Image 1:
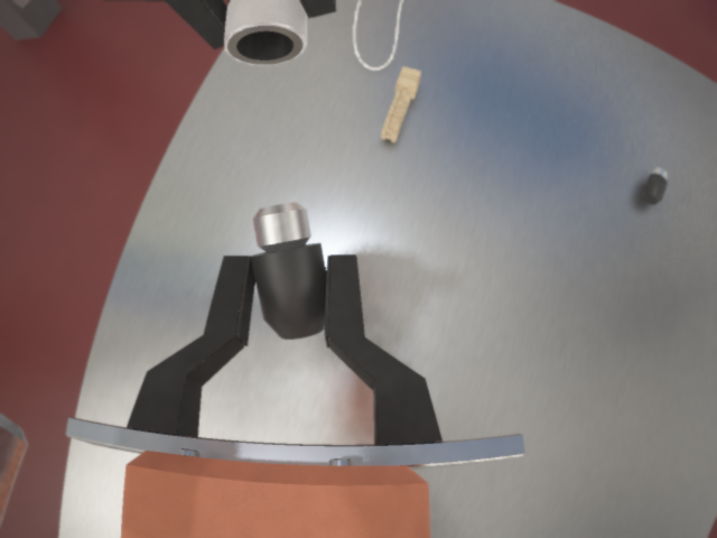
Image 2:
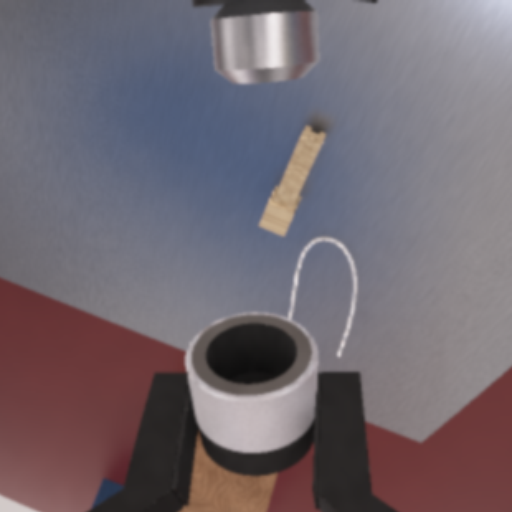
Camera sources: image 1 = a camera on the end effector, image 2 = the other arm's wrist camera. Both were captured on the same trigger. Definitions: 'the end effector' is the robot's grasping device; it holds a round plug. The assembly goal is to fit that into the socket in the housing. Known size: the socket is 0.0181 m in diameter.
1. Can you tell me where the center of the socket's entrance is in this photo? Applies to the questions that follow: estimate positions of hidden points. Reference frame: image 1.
(265, 46)

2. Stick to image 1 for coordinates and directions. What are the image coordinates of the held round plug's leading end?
(278, 206)

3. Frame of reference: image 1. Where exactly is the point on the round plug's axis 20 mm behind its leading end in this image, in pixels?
(289, 267)

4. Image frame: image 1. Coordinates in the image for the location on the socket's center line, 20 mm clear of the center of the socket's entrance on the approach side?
(263, 102)

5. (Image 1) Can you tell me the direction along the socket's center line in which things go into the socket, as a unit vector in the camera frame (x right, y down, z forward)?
[-0.05, -1.00, 0.00]

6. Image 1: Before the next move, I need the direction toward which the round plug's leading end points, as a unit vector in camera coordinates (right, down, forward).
[-0.17, -0.98, -0.13]

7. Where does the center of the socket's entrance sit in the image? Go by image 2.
(251, 352)

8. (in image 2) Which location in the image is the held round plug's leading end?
(268, 78)

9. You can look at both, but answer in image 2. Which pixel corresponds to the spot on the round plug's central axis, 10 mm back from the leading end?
(264, 22)

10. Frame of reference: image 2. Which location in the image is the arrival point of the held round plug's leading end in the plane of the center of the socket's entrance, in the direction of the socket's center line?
(272, 305)

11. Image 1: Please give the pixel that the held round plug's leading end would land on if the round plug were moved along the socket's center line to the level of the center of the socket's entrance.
(277, 68)

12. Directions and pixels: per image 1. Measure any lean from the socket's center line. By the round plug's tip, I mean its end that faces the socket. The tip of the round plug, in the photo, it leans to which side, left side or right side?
left

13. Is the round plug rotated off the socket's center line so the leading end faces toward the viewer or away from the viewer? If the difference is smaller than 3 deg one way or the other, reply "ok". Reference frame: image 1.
Toward

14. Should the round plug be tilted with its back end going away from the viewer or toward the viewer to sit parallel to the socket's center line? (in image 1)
Toward

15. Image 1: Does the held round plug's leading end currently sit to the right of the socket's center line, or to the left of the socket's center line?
Right

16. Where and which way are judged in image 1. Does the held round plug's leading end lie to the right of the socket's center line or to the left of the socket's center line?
Right

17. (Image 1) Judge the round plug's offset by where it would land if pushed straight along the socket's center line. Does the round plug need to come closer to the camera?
Yes.

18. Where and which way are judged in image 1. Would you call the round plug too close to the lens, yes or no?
No

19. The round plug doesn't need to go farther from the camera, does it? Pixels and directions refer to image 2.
No, it doesn't.
